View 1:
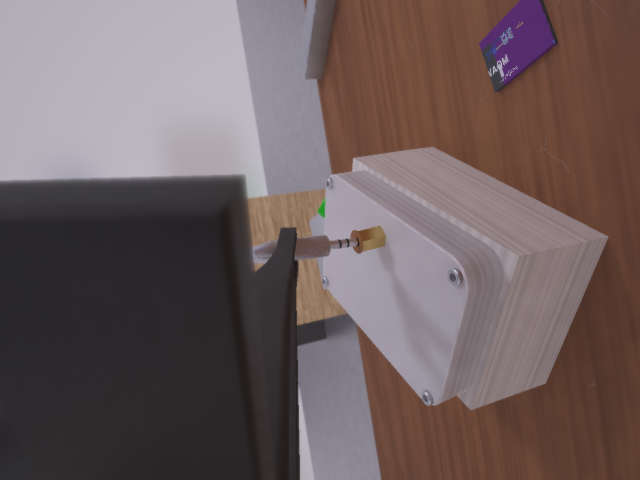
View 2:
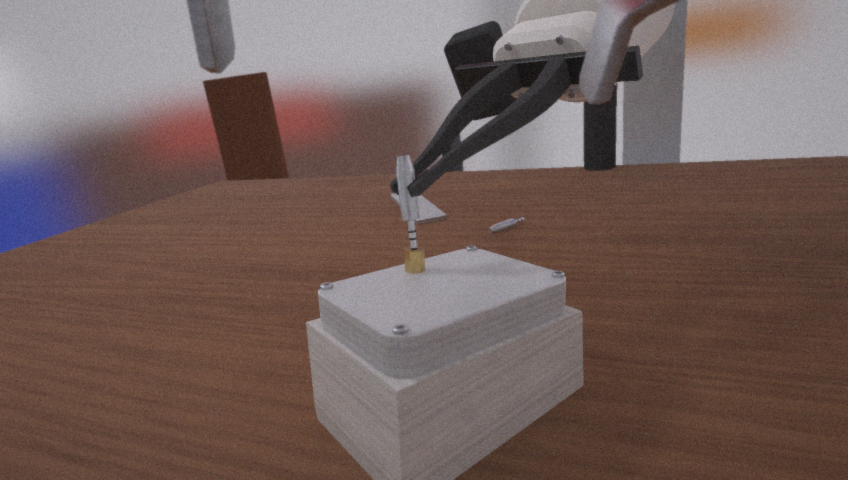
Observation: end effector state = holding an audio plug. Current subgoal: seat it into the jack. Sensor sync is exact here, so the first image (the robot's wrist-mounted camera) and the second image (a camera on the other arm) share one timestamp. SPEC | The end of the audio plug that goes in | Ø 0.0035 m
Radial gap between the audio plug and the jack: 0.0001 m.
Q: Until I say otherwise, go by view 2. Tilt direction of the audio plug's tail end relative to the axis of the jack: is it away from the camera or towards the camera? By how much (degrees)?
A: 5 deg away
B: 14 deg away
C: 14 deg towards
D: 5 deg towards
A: A
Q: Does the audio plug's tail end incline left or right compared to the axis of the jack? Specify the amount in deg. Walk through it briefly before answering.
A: Tip at [414, 248]
30 mm back along its center line: [406, 184]
If it were straight, that would be at [411, 185]
The difference has a component of 4.7 px left
At about 2.18 px/mm, that's 4.7 / 2.18 = 2.2 mm
Its tail end leans asin(2.2 / 30) = 4° that way, so its tip points right
Answer: 4 deg left
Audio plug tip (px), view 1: [356, 241]
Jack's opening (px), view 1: [356, 241]
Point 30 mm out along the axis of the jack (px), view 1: [287, 258]
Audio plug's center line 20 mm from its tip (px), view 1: [311, 247]
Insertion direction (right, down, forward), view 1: [0.89, -0.20, 0.41]
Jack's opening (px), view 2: [414, 248]
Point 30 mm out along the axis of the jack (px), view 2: [411, 185]
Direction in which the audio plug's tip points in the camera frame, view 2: [0.11, 0.98, 0.18]
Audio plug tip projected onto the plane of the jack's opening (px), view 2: [414, 248]
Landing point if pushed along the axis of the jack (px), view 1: [356, 241]
